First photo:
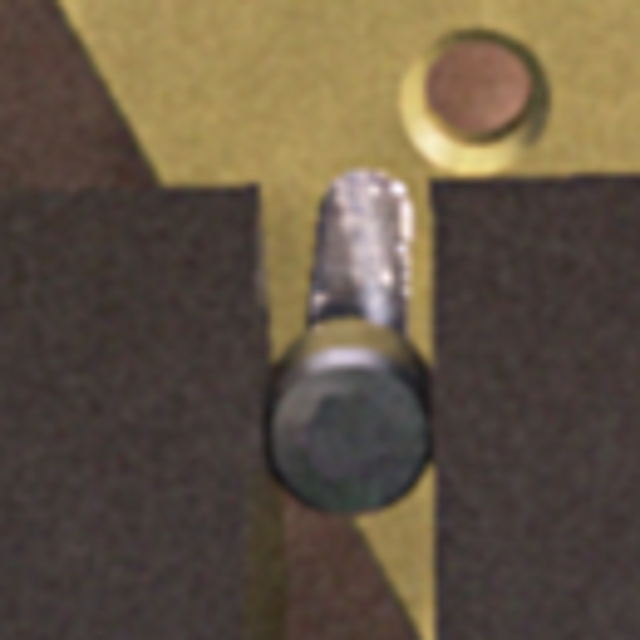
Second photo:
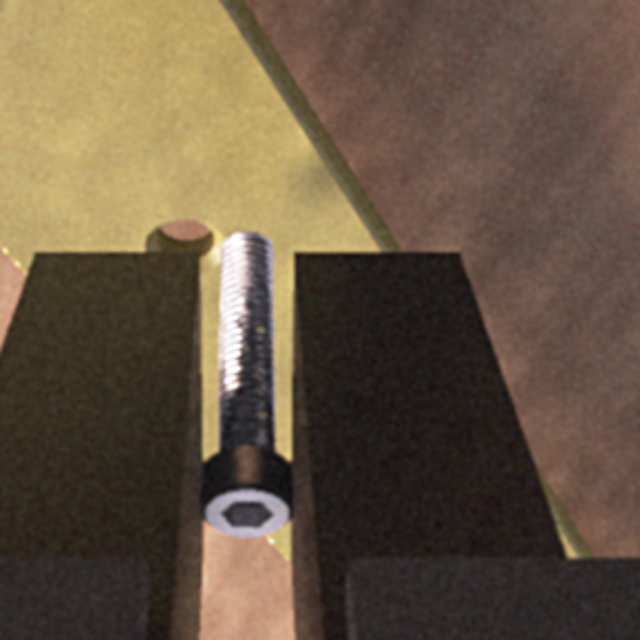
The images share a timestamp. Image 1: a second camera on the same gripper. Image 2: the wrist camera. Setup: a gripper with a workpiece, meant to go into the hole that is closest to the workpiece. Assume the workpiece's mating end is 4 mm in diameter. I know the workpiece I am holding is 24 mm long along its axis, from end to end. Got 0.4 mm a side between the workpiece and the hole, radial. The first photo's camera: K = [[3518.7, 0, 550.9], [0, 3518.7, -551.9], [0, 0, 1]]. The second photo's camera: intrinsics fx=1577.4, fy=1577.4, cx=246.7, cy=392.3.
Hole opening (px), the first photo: (476, 100)
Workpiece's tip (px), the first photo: (364, 214)
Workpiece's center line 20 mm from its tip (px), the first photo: (351, 395)
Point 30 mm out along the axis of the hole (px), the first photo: (485, 360)
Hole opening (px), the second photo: (185, 247)
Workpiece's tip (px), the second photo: (247, 247)
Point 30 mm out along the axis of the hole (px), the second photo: (174, 579)
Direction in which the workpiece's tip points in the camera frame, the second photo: [0.00, -0.79, 0.62]
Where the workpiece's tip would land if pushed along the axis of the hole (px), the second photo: (247, 214)
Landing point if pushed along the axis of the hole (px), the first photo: (365, 187)
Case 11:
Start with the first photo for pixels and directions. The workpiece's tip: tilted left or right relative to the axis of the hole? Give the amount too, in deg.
0.0°
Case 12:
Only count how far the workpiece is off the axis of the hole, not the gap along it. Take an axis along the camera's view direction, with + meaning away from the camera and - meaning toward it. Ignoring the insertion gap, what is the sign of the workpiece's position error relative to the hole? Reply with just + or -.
+
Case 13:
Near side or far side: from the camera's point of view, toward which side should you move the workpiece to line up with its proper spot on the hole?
Near side
